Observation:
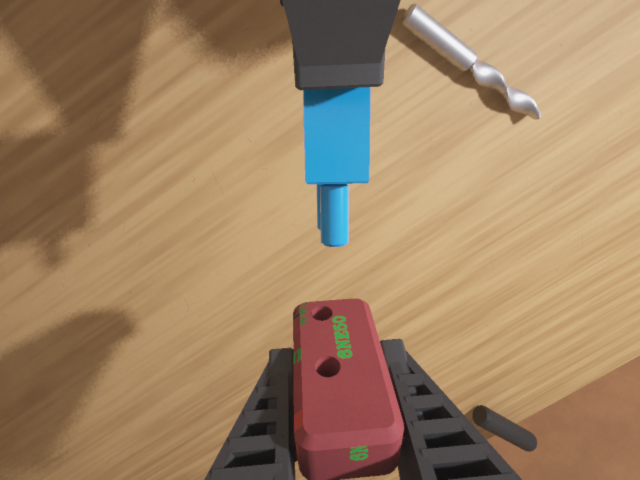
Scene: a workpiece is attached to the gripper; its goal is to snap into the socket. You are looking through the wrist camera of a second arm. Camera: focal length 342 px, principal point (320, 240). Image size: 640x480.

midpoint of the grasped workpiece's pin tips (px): (331, 236)
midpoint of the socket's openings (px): (324, 337)
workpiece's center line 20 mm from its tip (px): (330, 152)
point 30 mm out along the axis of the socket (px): (321, 249)
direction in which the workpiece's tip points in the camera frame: [0.02, 0.98, 0.19]
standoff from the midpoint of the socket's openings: 32.5 mm
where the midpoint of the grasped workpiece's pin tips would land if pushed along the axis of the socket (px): (333, 331)
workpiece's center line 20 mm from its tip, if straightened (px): (329, 156)

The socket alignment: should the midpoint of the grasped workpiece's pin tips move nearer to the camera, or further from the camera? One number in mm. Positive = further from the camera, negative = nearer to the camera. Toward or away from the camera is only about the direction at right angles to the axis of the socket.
-2.2

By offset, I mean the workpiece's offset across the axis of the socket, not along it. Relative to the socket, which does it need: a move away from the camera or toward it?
toward

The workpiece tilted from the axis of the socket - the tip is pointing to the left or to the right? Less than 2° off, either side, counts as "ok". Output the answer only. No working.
ok

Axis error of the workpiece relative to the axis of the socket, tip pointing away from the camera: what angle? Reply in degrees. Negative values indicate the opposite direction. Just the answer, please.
-20

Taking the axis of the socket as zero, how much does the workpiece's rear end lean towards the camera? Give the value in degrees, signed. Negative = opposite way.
-20

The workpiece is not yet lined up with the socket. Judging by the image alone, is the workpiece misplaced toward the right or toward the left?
Toward the right

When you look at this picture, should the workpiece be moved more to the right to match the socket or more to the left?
left
